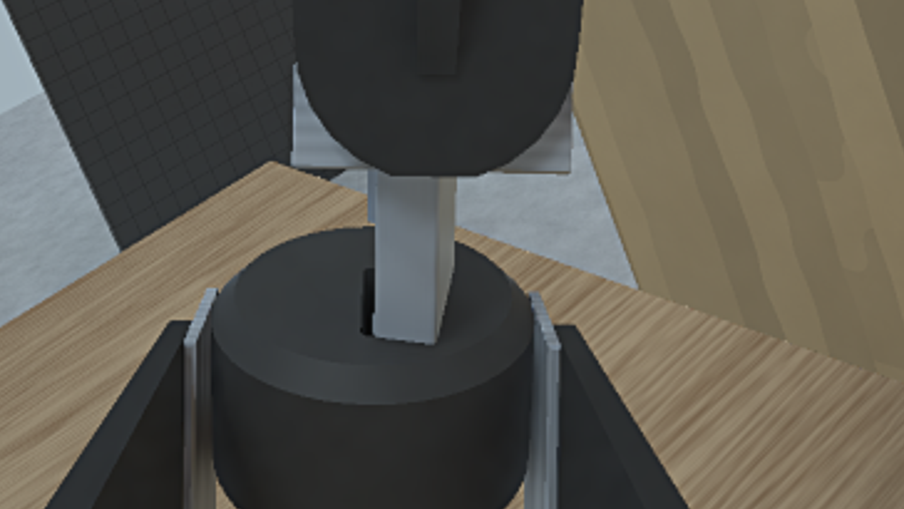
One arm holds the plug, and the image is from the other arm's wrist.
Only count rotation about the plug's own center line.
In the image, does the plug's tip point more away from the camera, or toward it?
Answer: Away

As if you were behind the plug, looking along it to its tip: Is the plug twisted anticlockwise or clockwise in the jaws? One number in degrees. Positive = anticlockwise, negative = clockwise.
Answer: -11
